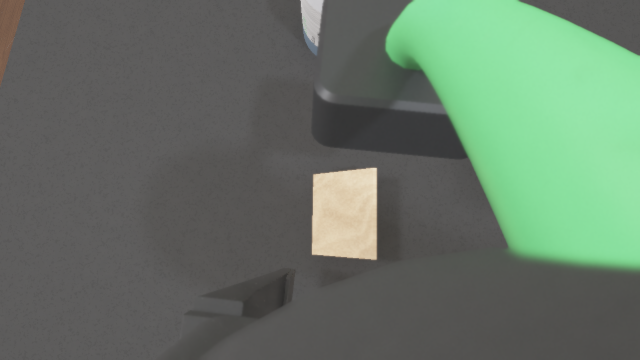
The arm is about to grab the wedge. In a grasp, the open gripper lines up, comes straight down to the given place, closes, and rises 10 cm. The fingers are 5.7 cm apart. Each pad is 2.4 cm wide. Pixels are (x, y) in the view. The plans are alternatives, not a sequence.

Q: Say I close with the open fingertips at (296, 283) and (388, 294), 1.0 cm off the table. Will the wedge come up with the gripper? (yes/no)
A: no

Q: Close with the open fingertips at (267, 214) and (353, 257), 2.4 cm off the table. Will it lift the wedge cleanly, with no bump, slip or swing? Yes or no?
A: No

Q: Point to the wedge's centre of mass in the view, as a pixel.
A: (350, 213)
